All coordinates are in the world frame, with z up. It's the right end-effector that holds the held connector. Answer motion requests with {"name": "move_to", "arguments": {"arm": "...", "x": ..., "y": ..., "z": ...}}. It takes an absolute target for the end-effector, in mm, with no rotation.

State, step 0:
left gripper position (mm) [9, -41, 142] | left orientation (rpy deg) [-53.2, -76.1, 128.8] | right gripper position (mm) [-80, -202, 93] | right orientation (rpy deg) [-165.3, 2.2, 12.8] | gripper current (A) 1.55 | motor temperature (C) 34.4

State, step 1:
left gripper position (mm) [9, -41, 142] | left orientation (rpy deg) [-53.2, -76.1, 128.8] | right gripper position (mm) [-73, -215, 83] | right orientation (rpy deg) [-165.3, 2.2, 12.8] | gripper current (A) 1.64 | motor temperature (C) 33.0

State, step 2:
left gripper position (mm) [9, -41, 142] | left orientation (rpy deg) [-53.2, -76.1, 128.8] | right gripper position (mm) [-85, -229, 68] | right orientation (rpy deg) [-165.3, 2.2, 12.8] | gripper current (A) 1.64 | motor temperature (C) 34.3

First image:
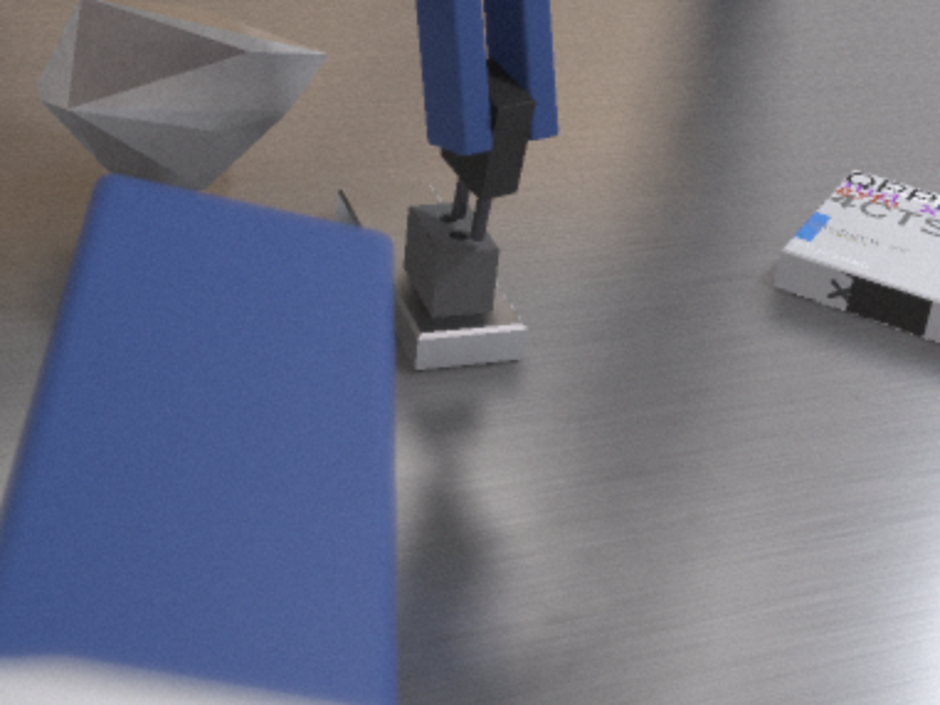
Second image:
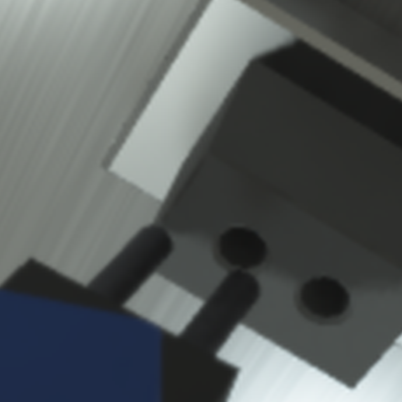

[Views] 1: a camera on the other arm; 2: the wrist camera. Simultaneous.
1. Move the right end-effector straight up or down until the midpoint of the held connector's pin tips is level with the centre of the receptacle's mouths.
{"name": "move_to", "arguments": {"arm": "right", "x": -85, "y": -229, "z": 65}}

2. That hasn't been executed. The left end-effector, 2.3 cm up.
{"name": "move_to", "arguments": {"arm": "left", "x": 9, "y": -41, "z": 165}}

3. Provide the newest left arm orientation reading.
[-53.2, -76.1, 128.8]
